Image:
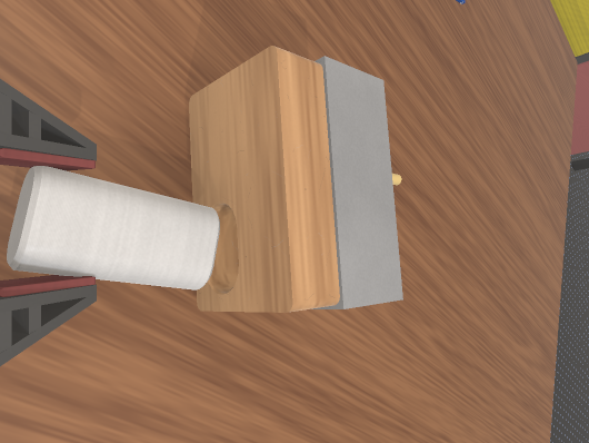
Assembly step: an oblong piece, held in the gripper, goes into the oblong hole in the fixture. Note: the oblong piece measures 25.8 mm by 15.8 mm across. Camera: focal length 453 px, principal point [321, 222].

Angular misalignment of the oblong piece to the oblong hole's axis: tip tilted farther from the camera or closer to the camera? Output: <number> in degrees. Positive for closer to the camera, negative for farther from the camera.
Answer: +1
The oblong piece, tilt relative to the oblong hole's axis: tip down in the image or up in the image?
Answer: down
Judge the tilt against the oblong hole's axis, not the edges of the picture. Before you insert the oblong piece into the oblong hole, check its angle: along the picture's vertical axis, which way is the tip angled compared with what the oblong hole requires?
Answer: Down
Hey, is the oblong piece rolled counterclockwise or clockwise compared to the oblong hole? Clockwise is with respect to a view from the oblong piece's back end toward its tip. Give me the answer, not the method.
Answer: clockwise
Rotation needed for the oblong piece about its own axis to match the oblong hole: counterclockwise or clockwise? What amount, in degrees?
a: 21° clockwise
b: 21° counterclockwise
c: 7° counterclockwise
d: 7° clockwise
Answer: c
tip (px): [205, 248]
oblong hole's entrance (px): [220, 247]
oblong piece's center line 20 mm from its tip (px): [142, 237]
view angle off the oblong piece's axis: 61°
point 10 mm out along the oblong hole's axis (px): [191, 248]
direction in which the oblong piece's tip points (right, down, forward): [0.71, 0.20, 0.67]
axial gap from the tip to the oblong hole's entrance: 4.5 mm
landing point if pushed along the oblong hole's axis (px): [217, 248]
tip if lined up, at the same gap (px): [207, 248]
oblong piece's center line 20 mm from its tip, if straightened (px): [141, 249]
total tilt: 10°
